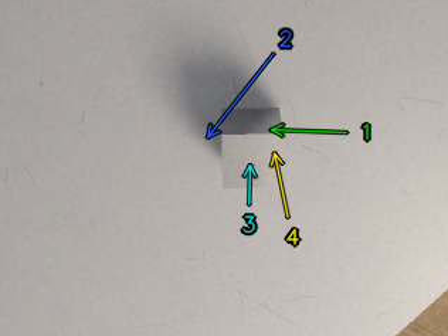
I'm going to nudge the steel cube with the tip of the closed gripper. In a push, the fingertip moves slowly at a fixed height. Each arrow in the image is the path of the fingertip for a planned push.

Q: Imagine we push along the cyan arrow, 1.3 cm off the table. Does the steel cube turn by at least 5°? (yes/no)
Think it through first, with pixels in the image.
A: The push goes from (249, 204) to (250, 165).
In the image, it goes mostly up.
The center of mass is at (250, 147).
The push's line passes through the center of mass.
Pushing up, through the center of mass, slides it with almost no turn.
Answer: no
